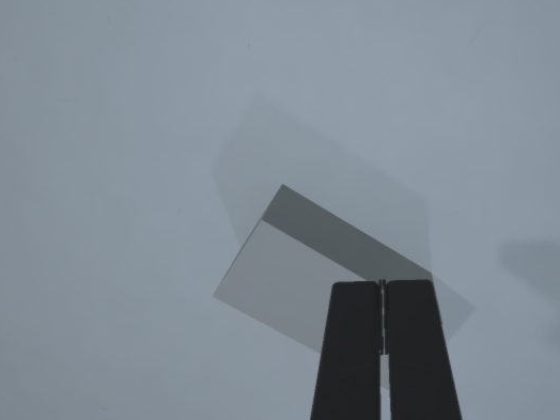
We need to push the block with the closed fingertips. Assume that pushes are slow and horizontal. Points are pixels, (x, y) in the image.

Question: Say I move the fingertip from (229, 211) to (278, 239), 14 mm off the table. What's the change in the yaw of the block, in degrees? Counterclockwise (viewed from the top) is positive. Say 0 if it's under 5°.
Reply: 0

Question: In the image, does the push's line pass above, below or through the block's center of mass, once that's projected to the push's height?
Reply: Through it

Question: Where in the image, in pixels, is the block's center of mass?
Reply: (333, 283)

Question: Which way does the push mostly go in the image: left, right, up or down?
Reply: right
